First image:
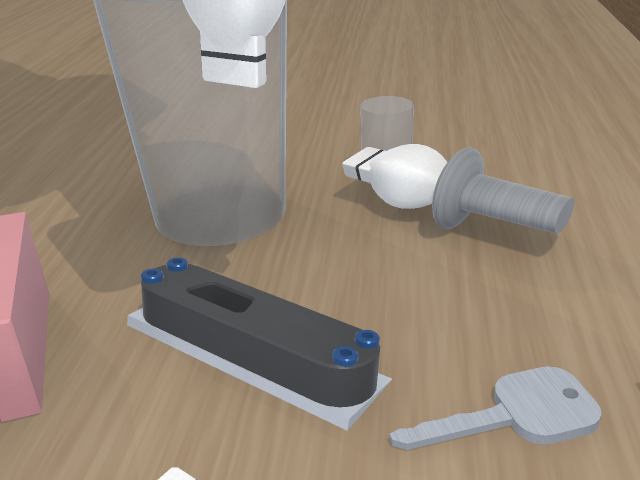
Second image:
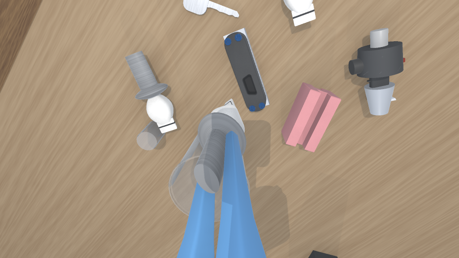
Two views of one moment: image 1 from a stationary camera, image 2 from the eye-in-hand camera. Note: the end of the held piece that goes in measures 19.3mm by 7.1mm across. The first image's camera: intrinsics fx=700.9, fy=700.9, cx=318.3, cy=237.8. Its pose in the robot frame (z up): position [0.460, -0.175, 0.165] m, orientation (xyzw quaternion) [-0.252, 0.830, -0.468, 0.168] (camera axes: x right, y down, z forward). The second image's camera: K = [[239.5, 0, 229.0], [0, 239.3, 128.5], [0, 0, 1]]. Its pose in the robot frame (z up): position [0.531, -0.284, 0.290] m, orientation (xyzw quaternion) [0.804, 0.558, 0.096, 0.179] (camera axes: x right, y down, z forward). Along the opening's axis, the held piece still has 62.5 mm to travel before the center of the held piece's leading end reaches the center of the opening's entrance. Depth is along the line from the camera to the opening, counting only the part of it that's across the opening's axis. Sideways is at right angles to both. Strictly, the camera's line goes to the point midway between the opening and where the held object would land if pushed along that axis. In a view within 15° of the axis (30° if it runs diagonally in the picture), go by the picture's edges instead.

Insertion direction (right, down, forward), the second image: [0.18, -0.44, 0.88]

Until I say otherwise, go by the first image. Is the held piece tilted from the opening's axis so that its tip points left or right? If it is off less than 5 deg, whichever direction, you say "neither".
neither

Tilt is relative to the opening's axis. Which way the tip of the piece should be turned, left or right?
It should be turned to the left.
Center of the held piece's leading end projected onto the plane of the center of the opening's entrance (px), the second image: (242, 87)
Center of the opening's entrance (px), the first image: (222, 295)
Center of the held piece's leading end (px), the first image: (237, 82)
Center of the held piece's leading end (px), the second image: (232, 110)

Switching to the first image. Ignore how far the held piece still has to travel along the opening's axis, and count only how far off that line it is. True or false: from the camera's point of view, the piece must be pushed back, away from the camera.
False

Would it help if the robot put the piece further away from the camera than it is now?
No

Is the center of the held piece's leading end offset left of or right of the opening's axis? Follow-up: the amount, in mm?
5 mm right

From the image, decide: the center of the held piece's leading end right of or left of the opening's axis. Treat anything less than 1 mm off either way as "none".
Right
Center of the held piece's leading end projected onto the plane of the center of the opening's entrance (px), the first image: (238, 286)
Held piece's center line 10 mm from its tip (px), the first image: (235, 44)
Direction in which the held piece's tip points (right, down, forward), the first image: [-0.01, 0.92, 0.39]
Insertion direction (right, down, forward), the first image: [-0.04, 0.92, 0.40]
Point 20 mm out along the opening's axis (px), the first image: (221, 234)
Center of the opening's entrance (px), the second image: (249, 85)

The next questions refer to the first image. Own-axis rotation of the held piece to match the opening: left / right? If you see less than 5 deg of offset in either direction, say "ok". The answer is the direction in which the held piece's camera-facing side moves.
ok
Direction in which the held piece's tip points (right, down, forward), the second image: [0.16, -0.46, 0.87]

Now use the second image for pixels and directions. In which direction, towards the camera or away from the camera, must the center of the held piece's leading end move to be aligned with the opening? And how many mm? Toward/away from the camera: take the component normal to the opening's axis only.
5 mm towards

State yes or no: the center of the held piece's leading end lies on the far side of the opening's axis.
Yes
